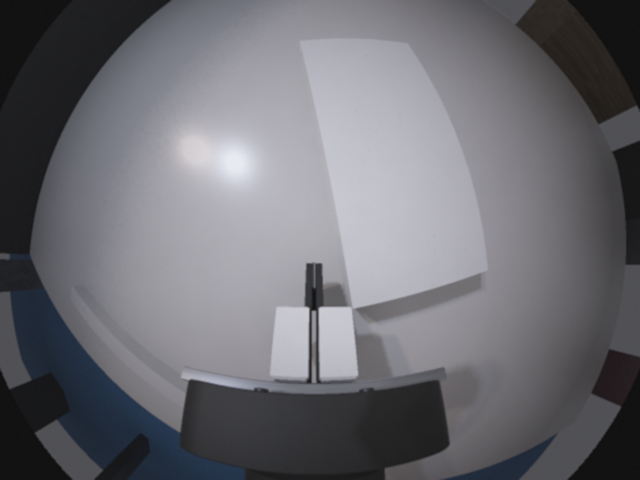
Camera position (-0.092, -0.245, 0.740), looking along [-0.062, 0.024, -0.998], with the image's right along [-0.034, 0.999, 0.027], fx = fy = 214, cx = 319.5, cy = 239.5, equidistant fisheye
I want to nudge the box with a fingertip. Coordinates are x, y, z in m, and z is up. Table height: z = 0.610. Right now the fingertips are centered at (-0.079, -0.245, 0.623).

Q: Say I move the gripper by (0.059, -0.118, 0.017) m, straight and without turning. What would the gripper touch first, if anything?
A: Nothing
